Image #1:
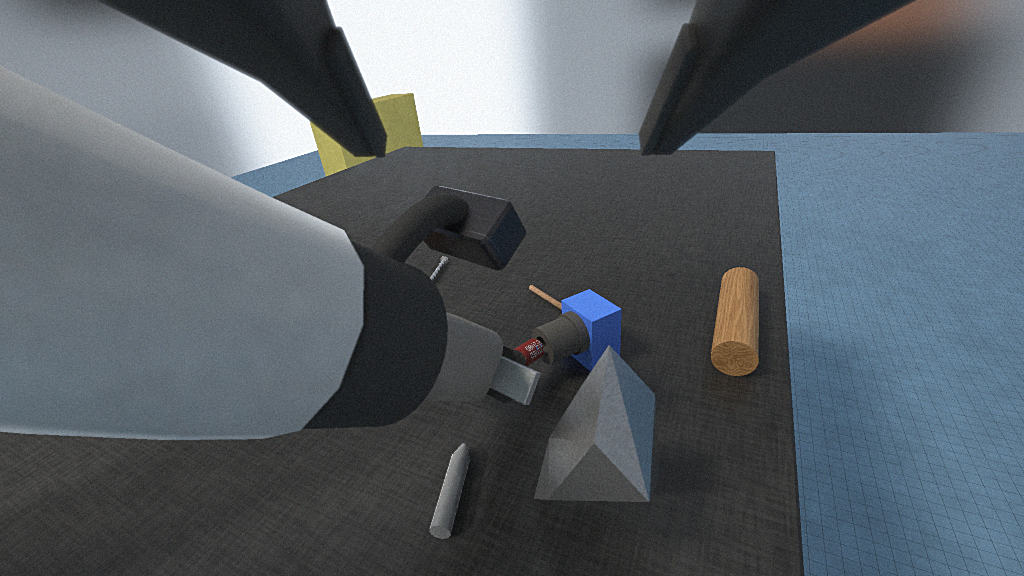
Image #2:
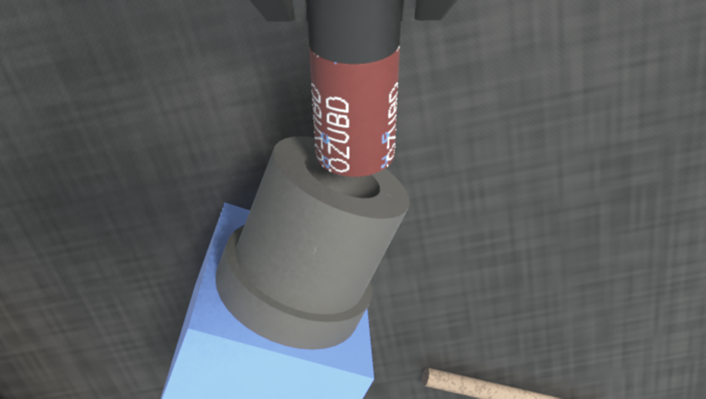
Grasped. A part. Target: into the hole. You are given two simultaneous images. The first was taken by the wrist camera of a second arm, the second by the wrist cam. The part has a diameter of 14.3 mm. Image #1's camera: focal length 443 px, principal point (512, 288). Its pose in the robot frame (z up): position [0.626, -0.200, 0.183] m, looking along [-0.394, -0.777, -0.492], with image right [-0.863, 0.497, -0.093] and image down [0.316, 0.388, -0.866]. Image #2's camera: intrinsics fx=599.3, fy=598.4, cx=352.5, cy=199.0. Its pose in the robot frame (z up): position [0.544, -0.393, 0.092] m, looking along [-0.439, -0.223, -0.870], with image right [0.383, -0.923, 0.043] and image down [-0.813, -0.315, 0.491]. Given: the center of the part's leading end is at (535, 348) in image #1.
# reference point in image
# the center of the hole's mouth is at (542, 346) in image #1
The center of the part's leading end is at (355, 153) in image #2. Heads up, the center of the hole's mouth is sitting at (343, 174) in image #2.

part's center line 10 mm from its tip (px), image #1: (527, 353)
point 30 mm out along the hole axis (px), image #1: (505, 362)
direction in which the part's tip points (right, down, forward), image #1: [0.60, -0.25, 0.76]
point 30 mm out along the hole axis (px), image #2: (411, 23)
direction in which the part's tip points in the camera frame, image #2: [0.01, 0.75, 0.66]
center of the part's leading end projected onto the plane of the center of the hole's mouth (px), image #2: (344, 177)
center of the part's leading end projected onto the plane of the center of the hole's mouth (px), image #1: (542, 345)
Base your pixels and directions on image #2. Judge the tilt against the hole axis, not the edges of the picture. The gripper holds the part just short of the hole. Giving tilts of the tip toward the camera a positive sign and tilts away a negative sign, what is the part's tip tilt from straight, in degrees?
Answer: -18°
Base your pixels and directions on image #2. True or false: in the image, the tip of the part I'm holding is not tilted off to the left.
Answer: True
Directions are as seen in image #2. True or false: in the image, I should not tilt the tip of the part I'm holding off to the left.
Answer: False
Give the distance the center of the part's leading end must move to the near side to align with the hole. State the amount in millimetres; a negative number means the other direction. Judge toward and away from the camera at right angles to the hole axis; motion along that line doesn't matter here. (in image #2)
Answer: -0.7
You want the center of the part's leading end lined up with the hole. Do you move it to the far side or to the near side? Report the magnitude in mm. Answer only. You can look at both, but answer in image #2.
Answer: far side, 0.7 mm
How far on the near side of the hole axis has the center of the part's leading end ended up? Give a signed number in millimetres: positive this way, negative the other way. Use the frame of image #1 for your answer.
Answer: 0.3
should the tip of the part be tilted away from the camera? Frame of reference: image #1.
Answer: no
